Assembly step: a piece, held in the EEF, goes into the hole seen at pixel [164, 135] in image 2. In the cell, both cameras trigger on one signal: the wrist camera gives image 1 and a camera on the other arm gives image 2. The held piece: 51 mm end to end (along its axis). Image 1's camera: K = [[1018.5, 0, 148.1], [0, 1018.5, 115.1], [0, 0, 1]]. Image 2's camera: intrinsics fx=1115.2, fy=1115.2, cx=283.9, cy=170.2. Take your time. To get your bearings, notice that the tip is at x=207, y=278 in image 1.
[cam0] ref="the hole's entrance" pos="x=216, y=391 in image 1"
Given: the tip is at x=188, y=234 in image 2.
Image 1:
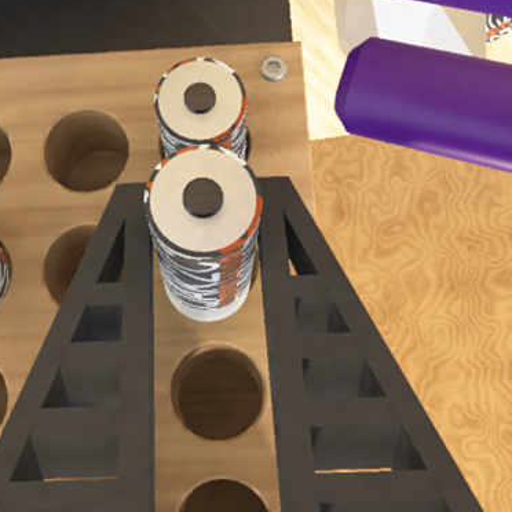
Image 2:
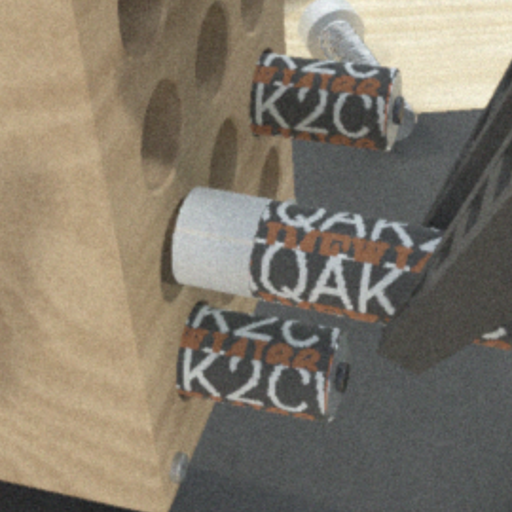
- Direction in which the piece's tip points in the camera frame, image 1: [0.06, 0.34, 0.94]

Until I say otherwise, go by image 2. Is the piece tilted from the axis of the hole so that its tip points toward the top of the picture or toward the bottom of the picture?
Up
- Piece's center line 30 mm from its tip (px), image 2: x=389, y=273

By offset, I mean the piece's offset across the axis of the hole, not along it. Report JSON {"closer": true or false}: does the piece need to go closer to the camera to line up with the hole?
{"closer": true}

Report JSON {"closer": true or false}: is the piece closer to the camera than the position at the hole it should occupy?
{"closer": false}
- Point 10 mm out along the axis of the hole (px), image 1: x=215, y=387
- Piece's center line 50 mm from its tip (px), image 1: x=203, y=199
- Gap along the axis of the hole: 1.2 mm
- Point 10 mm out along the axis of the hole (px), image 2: x=234, y=144
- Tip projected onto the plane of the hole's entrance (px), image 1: x=207, y=279
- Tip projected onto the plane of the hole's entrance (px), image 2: x=180, y=233

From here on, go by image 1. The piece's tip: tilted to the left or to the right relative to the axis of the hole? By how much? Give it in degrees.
Left, 1.1 degrees
